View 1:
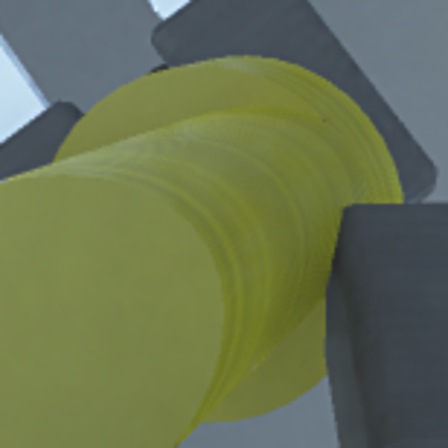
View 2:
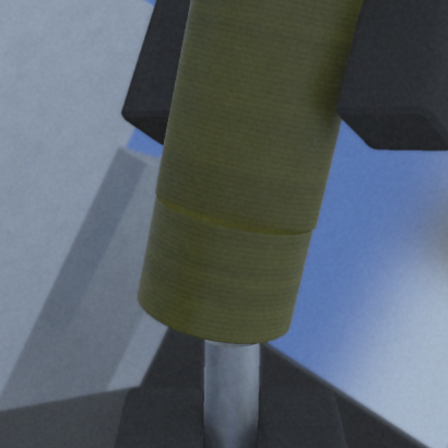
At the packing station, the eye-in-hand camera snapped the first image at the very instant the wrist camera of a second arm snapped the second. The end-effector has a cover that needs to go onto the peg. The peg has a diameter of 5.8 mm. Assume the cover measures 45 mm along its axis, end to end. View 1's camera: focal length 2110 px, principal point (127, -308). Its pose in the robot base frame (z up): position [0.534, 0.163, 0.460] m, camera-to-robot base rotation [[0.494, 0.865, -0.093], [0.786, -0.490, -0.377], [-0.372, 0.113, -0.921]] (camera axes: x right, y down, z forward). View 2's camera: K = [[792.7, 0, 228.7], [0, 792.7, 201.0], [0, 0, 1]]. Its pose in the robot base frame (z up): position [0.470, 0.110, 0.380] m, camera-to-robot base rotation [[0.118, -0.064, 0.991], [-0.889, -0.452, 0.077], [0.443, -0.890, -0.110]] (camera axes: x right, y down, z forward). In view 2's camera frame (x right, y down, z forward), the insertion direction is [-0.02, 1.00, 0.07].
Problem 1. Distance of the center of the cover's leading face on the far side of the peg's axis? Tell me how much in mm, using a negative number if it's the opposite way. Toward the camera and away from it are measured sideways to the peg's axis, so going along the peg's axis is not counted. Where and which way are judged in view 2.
-1.1

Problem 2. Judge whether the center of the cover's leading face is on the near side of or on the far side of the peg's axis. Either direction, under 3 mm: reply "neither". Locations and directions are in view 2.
neither

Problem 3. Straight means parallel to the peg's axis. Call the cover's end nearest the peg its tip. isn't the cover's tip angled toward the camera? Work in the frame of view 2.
no

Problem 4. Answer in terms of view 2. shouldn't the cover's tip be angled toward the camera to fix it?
yes

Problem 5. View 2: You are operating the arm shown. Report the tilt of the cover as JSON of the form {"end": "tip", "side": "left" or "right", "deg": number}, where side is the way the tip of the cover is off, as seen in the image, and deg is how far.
{"end": "tip", "side": "left", "deg": 11}

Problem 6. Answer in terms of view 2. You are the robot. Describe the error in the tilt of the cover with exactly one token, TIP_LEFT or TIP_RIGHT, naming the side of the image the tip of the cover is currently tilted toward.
TIP_LEFT

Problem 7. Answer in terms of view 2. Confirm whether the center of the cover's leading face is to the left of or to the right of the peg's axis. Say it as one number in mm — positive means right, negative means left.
-2.0
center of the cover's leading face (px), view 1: (248, 214)
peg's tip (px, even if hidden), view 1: (225, 246)
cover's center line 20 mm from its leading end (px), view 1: (161, 268)
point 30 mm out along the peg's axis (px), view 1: (263, 362)
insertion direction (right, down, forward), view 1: [0.00, 0.11, 0.99]
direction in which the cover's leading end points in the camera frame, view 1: [0.24, 0.12, 0.96]
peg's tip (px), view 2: (232, 340)
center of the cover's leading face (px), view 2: (213, 311)
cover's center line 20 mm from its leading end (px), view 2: (253, 124)
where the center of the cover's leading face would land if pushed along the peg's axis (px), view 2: (212, 342)
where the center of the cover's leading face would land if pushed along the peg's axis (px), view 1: (244, 206)
